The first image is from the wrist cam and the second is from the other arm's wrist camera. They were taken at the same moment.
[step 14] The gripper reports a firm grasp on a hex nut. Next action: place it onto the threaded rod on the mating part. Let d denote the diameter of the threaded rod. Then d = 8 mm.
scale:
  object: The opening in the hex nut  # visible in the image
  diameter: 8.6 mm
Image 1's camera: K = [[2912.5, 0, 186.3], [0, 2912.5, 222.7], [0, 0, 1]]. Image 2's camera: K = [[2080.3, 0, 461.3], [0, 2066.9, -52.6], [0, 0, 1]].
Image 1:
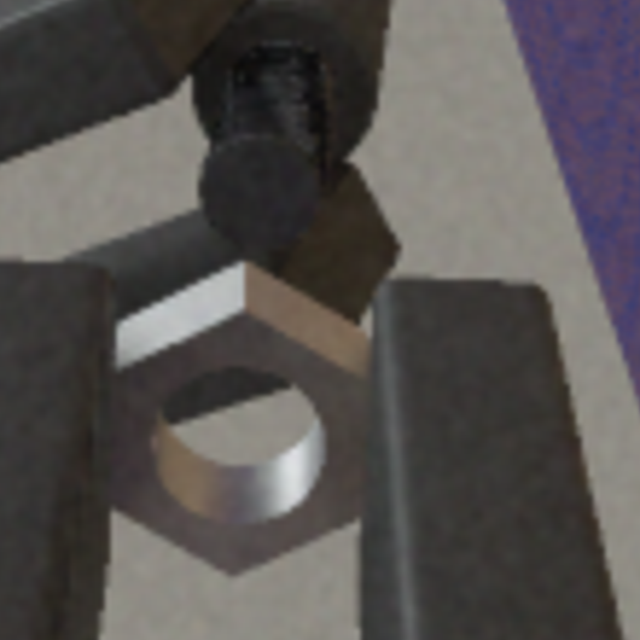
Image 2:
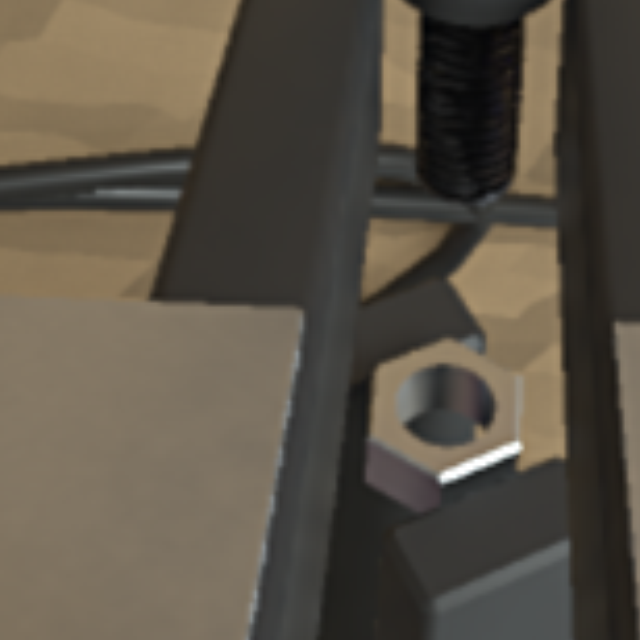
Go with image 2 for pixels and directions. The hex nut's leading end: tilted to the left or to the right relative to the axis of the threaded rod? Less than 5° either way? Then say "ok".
ok

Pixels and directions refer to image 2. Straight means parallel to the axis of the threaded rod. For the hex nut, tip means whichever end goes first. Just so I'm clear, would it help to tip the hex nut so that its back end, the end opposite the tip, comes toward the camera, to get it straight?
Yes

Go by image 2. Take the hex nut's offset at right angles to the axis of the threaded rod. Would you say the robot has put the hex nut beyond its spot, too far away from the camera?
Yes

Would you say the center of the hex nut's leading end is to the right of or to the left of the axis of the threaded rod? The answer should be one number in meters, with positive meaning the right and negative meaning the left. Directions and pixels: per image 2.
-0.0008

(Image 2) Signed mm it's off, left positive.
0.8 mm
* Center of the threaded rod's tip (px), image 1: [260, 193]
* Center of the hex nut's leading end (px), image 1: [240, 390]
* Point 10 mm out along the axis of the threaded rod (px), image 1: [245, 252]
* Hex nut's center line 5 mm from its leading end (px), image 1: [238, 431]
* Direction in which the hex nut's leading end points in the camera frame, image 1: [0.03, -0.35, 0.93]
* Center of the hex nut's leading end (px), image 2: [446, 404]
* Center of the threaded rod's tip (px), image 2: [465, 171]
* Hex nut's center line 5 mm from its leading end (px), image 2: [442, 438]
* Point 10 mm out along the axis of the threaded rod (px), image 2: [461, 261]
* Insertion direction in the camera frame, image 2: [0.03, -0.78, -0.62]
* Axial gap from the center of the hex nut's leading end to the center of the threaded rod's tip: 0.0294 m
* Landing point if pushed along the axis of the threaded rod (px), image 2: [455, 160]
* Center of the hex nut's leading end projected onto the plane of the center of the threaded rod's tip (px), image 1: [282, 196]
